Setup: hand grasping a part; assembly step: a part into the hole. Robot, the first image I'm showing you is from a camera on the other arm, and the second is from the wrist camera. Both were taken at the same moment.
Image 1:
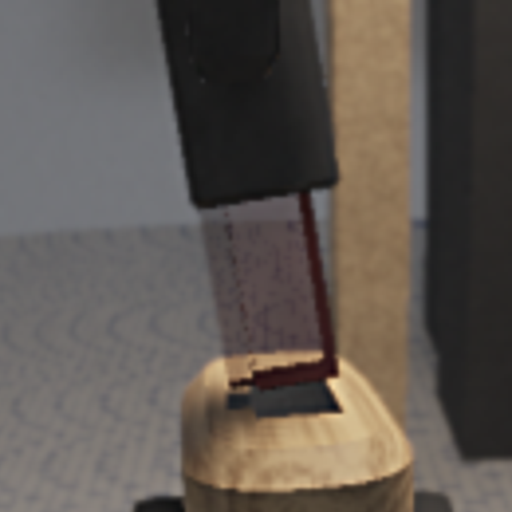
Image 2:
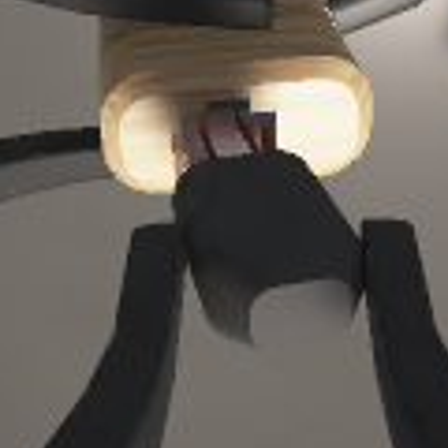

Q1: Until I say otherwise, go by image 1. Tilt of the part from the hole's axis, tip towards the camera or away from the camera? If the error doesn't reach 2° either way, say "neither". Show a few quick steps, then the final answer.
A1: If it were straight, the part would be seen about 76° from end-on
It's seen about 81° from end-on
Its back end leans 81 - 76 = 5° away from the camera, so its tip points towards the camera
Answer: Towards
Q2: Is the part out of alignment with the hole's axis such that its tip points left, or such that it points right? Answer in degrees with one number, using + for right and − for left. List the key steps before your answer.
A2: Tip at [293, 374]
20 mm back along its center line: [254, 139]
If it were straight, that would be at [282, 136]
The difference has a component of 28.6 px left
At about 12.33 px/mm, that's 28.6 / 12.33 = 2.3 mm
Its back end leans asin(2.3 / 20) = 7° that way, so its tip points right
Answer: 7
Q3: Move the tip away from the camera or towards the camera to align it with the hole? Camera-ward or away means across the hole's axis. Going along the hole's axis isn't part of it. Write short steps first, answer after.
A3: Image 1: tip at [293, 374], hole at [293, 396]
Image 2: tip at [217, 149], hole at [229, 139]
Let g be the gap along the axis, d the offset away from image 1's camera, and s the offset to the right in image 1
s ≈ 0.1 mm
In image 1 it looks 1.9 mm out along the axis: 0.96 g + 0.26 d = 1.9
In image 2 it looks -1.8 mm across the axis (right is positive): 0.97 d - 0.26 s = -1.8
Solving: g = 2.5 mm, d = -1.8 mm
Answer: Away
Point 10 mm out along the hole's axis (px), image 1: [288, 282]
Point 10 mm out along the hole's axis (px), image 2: [239, 179]
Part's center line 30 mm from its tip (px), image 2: [275, 264]
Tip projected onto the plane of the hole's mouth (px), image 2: [215, 140]
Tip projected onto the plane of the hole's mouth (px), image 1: [294, 402]
